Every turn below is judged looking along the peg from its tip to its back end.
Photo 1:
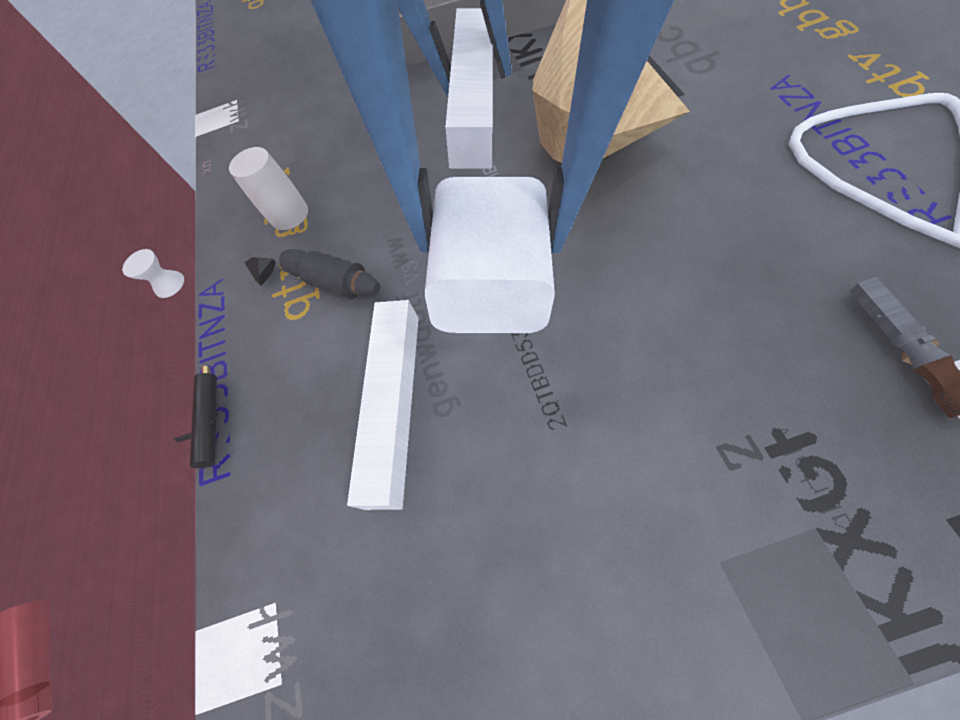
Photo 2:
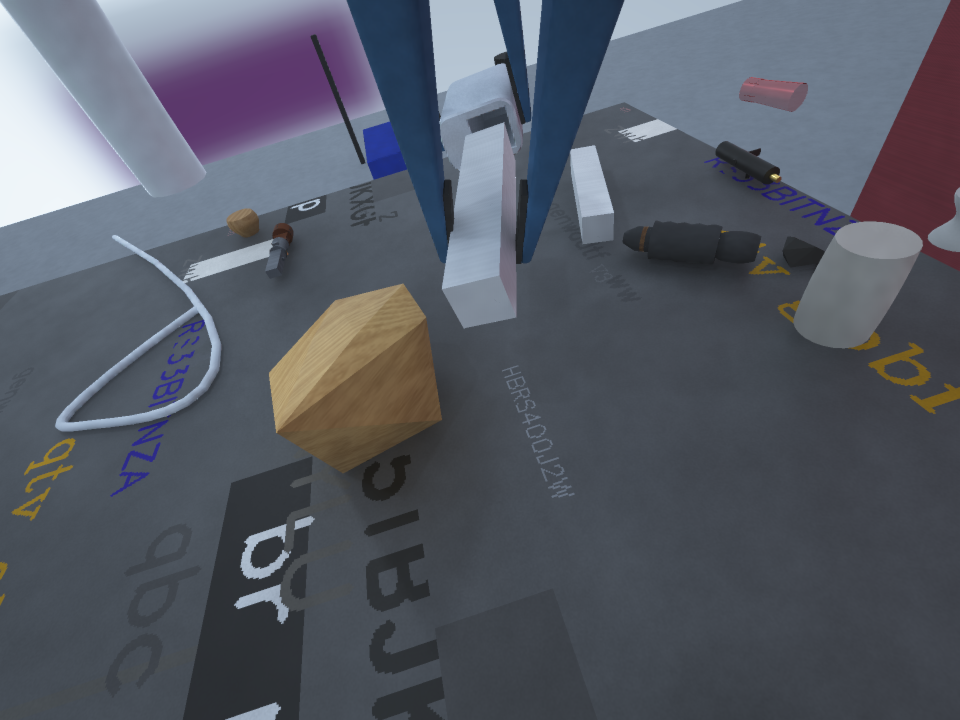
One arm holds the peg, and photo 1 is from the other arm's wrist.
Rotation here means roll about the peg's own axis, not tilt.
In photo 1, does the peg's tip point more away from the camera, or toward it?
Toward

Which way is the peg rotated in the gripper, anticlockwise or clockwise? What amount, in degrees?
Clockwise, 19°
